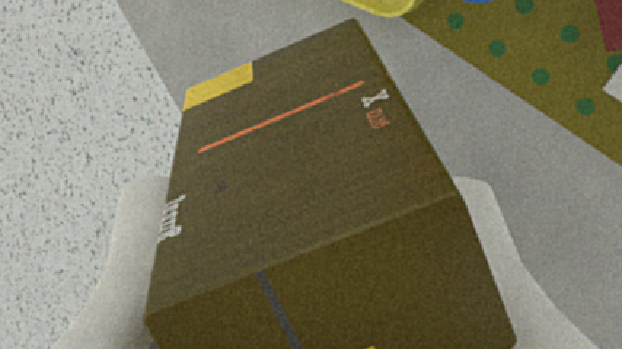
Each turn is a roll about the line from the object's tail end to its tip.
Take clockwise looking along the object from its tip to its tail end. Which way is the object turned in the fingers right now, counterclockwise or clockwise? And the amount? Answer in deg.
24° clockwise

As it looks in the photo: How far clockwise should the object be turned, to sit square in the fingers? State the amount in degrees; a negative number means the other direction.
24

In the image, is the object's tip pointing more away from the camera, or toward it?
away
